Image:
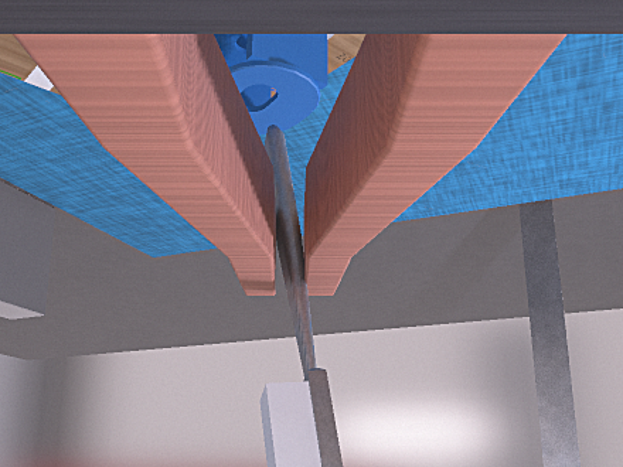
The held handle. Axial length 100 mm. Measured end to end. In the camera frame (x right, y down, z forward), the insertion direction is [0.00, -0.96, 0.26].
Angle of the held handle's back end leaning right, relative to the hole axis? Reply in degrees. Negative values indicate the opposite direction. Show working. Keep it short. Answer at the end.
Leading end at (271, 132)
50 mm back along its center line: (296, 285)
If it were straight, that would be at (270, 309)
The difference has a component of 24.3 px right
At about 4.08 px/mm, that's 24.3 / 4.08 = 6.0 mm
Its back end leans asin(6.0 / 50) = 7° that way, so its leading end points left
Answer: +7
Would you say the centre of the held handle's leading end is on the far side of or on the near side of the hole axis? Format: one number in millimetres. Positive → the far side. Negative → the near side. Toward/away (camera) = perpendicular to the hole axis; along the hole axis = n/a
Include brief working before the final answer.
Leading end at (271, 132), hole at (255, 98)
Gap along the axis ≈ 13.5 mm
Pushed straight in, it lands at (272, 89)
Its miss has a component of 9.4 px to the near side
Scale that way ≈ 1.98 px/mm
Offset = 9.4 / 1.98 = 4.7 mm
Answer: -4.7
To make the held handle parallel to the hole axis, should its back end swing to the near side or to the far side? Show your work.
If it were straight, the held handle would be seen about 61° from end-on
It's seen about 45° from end-on
Its back end leans 61 - 45 = 16° to the near side, so its leading end points to the far side
Answer: Far side
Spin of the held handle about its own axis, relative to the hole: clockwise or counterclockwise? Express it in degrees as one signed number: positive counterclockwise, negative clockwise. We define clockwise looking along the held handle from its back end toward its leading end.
+22
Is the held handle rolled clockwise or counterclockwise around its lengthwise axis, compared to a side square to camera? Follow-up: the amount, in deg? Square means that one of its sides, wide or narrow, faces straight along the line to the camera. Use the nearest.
Clockwise, 16°
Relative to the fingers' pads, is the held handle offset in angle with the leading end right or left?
Left
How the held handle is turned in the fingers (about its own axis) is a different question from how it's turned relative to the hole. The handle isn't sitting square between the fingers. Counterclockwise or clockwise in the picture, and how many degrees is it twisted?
Clockwise, 10°
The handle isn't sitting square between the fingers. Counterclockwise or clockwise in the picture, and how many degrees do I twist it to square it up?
Counterclockwise, 10°
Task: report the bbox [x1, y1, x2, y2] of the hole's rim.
[233, 84, 277, 111]
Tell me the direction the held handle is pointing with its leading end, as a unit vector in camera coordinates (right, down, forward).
[-0.13, -0.85, 0.51]
